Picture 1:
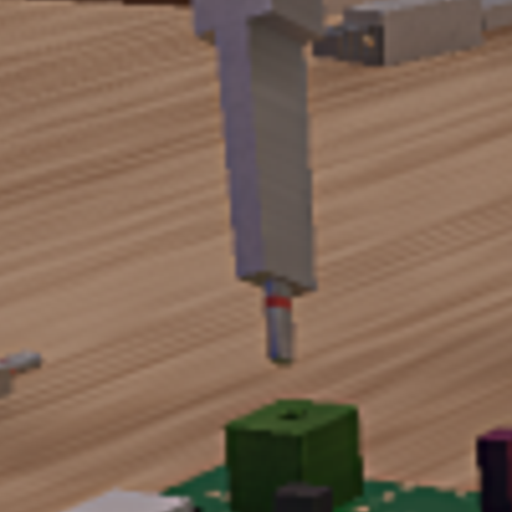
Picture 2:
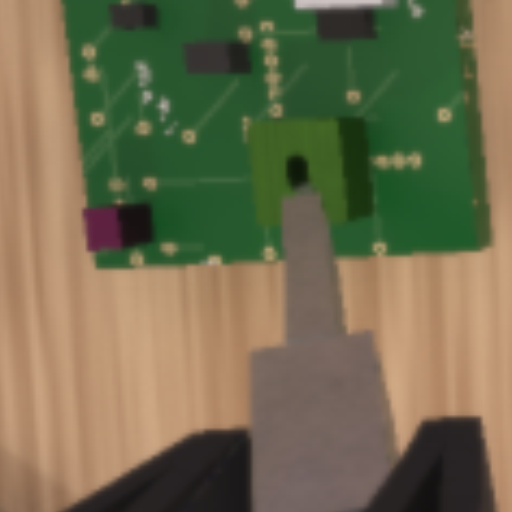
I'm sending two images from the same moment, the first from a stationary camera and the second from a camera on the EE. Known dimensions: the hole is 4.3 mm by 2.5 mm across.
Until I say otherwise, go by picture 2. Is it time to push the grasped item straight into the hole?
Not yet. Tilt the grasped item's tail end 27° up in the image and 16° farther from the camera, pivoting on its tip. Move the grasped item 3 mm up in the image and 2 mm farther from the camera. Then guide it straight in.
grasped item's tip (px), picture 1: (281, 361)
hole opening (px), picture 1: (291, 415)
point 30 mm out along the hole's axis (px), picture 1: (274, 149)
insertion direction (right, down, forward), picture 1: [0.06, 1.00, 0.06]
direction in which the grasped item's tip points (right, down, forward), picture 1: [0.06, 0.88, -0.47]
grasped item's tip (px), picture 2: (308, 198)
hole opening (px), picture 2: (297, 172)
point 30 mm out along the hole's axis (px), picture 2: (187, 189)
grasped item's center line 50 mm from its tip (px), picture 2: (329, 454)
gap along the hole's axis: 5 mm
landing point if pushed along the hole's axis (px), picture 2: (323, 195)
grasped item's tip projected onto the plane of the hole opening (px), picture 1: (284, 407)
